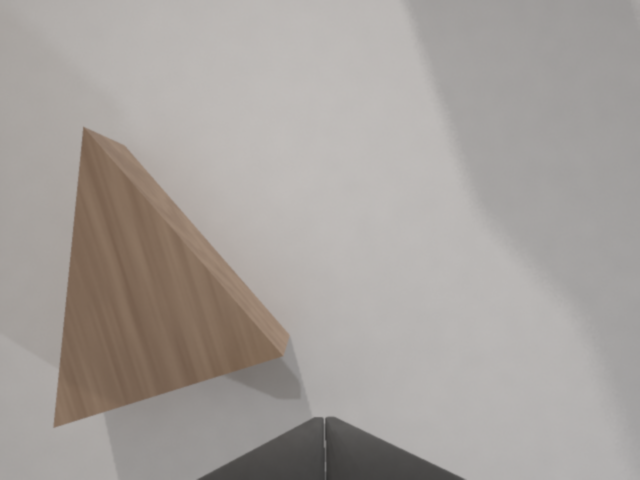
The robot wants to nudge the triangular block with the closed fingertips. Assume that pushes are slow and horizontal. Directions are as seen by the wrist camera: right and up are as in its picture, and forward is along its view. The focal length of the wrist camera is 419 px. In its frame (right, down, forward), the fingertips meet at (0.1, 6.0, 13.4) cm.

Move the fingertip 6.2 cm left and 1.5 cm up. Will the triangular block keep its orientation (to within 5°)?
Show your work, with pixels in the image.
The push goes from (324, 425) to (130, 378).
In the image, it goes mostly left.
The center of mass is at (157, 297). Projected to the push's height, it's at (162, 295).
The push's line passes below the center of mass.
Pushing left, below the center of mass, turns it clockwise.
Answer: No

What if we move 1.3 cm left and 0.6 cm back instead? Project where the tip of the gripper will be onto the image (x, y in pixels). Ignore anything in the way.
(283, 434)

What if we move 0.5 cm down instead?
(324, 441)

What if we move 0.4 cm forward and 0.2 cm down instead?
(324, 426)
